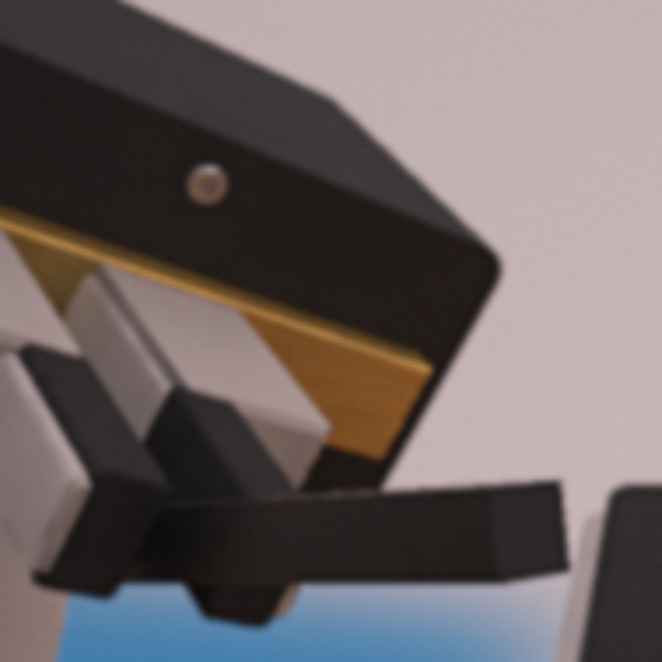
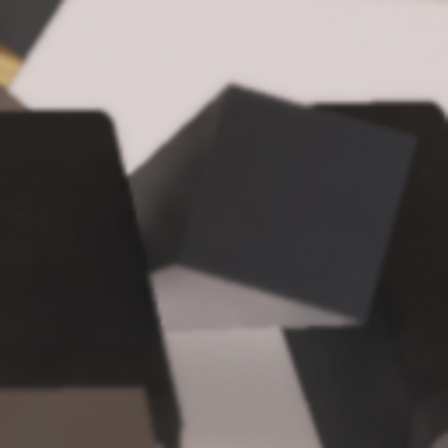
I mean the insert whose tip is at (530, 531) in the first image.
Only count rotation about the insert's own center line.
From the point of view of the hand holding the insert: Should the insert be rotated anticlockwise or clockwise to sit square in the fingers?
anticlockwise
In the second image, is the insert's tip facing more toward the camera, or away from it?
away
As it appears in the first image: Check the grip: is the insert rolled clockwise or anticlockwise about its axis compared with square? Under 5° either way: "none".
anticlockwise
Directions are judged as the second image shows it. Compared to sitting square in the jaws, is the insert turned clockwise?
yes
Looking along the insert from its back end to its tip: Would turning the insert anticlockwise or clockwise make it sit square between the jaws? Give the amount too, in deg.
anticlockwise, 18°
